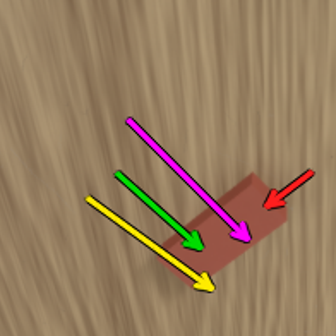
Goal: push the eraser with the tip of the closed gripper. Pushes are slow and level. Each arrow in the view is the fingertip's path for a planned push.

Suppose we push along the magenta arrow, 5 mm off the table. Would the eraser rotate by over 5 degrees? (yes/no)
yes
